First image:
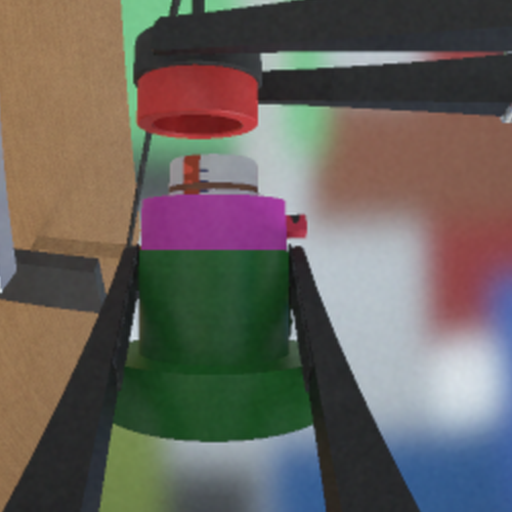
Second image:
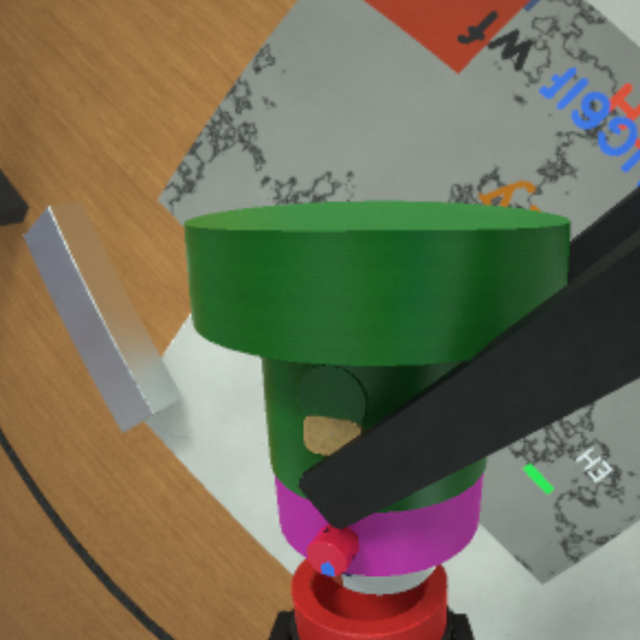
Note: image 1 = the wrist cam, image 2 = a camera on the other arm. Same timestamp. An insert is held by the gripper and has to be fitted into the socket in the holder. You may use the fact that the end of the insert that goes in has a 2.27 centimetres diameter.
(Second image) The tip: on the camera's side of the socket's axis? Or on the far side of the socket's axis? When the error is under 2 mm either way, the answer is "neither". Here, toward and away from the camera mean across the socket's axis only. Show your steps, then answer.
The second image: tip at [379, 557], socket at [369, 579]
The first image: tip at [213, 162], socket at [197, 126]
Let g be the gap along the axis, d the offset away from the second image's camera, and s the offset to the right in the second image
s ≈ 2.2 mm
In the second image it looks 4.3 mm out along the axis: 0.76 g + 0.65 d - 0.01 s = 4.3
In the first image it looks 4.3 mm across the axis (right is positive): -0.92 d - 0.4 s = 4.3
Solving: g = 10.5 mm, d = -5.6 mm
Final answer: Camera's side
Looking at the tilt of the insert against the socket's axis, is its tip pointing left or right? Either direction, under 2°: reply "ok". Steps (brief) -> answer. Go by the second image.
Tip at [379, 557]
50 mm back along its center line: [377, 298]
If it were straight, that would be at [371, 298]
The difference has a component of 6.2 px right
At about 6.46 px/mm, that's 6.2 / 6.46 = 1.0 mm
Its rear end leans asin(1.0 / 50) = 1° that way, so its tip points left
Final answer: ok
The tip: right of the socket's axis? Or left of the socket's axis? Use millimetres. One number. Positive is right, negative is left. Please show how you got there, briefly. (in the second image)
Tip at [379, 557], socket at [369, 579]
Gap along the axis ≈ 10.7 mm
Pushed straight in, it lands at [380, 597]
Its miss has a component of 10.8 px right
Scale that way ≈ 4.87 px/mm
Offset = 10.8 / 4.87 = 2.2 mm
Final answer: +2.2
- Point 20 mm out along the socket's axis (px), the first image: [196, 199]
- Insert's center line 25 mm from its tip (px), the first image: [213, 259]
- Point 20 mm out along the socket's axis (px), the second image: [365, 501]
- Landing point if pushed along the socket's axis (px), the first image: [213, 122]
